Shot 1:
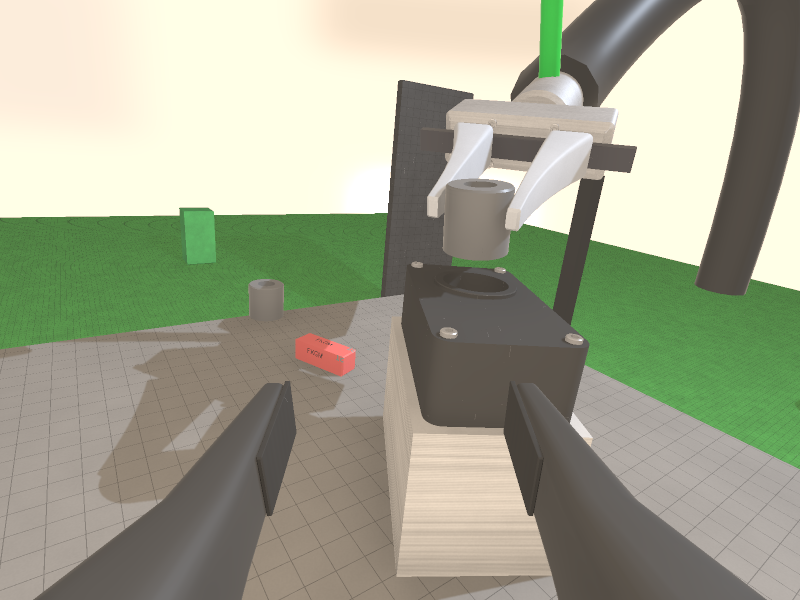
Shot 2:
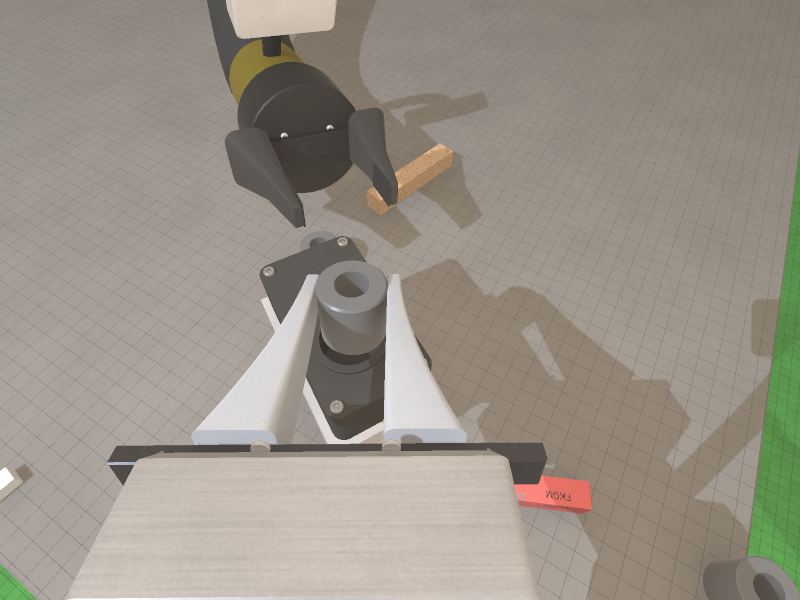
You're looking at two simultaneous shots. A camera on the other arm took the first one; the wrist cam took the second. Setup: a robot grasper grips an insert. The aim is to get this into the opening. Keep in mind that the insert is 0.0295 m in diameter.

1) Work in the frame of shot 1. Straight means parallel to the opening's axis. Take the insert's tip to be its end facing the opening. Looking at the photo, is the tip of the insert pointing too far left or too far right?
It's pointing too far right.

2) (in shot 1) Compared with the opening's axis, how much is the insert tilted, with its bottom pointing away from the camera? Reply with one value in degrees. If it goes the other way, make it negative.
+7

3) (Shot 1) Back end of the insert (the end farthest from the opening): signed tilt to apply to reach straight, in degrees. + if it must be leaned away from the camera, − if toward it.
7°

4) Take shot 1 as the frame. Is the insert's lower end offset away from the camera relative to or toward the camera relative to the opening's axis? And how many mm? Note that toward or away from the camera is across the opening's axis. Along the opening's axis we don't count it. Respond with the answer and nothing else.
away, 3.8 mm

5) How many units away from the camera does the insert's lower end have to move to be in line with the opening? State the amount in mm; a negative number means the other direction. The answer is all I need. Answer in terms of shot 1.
-3.8

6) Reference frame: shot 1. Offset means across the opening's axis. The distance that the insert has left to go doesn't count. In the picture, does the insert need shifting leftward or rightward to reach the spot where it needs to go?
It needs shifting rightward.

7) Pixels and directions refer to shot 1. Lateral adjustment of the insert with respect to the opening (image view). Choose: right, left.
Right

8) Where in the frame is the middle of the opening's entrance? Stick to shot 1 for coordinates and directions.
(475,281)

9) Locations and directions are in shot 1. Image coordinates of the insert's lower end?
(475,249)

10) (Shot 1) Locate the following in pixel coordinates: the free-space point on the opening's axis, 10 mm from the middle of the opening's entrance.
(478,260)

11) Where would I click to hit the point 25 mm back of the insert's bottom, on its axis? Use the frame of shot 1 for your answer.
(479,194)

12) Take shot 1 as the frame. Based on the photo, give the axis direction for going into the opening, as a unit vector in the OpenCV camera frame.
[-0.09, 0.94, 0.33]

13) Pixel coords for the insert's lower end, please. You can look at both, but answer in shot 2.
(354,328)

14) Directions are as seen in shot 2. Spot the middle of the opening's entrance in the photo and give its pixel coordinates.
(350,337)

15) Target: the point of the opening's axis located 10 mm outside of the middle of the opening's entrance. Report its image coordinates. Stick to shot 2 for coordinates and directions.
(348,326)

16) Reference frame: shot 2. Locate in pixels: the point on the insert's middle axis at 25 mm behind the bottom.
(352,291)

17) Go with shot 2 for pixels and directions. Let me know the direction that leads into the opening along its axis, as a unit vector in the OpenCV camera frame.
[-0.01, 0.56, 0.83]

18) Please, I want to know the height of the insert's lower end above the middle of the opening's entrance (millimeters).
14.0 mm

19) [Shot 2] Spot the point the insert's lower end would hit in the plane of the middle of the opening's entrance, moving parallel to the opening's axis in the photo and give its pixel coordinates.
(356,342)

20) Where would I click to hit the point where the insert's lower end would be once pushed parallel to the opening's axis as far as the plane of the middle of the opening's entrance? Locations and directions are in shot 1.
(470,278)

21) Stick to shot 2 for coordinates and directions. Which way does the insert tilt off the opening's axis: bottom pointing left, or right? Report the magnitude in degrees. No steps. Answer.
left, 3°
